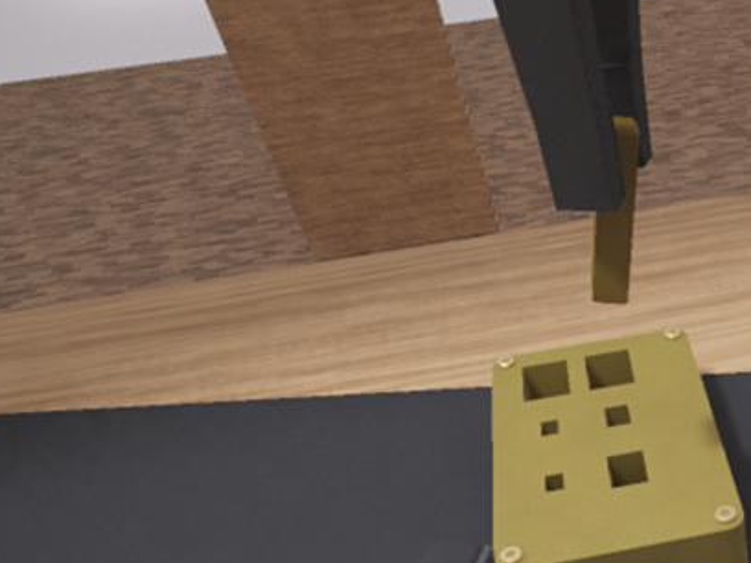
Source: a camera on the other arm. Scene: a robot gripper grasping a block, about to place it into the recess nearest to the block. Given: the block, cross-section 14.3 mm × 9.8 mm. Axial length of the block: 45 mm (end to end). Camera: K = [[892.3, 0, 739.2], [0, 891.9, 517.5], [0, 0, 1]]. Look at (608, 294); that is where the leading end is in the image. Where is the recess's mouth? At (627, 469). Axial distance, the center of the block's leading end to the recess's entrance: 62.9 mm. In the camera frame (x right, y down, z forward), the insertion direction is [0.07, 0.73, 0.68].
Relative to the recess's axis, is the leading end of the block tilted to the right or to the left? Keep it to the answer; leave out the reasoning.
left
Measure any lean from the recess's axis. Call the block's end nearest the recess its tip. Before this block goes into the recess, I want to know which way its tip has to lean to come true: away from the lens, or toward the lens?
Away from the lens
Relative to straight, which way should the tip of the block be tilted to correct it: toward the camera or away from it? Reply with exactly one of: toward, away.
away
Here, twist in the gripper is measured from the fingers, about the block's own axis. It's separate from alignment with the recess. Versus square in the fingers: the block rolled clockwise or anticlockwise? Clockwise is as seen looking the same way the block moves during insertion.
anticlockwise
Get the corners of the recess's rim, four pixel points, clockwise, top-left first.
(606, 456), (642, 450), (649, 481), (611, 488)
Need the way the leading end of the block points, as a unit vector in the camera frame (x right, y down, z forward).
[-0.14, 0.79, 0.59]
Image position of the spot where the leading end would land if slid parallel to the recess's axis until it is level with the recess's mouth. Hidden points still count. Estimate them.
(641, 466)
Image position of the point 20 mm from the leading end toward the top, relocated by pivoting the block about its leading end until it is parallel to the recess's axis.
(596, 226)
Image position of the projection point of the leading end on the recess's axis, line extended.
(592, 296)
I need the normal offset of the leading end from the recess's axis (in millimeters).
4.7
